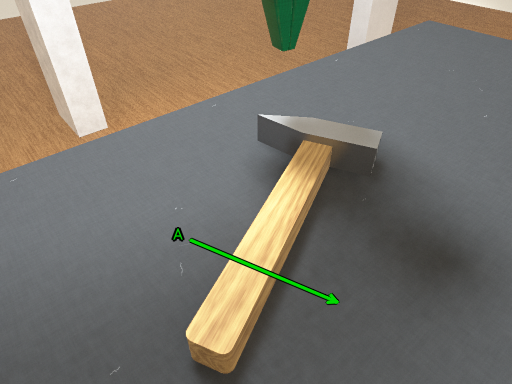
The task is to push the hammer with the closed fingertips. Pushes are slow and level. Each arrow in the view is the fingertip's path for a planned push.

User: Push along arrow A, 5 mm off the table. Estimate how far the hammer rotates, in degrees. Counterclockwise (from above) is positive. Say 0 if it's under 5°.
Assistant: 29
